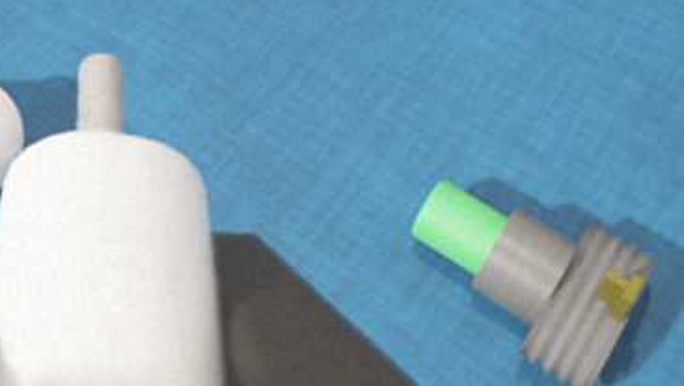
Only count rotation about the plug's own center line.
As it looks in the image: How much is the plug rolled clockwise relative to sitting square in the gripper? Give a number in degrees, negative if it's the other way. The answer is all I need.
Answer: +9

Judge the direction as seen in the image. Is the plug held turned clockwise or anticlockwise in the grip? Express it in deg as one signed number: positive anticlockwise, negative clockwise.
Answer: -9
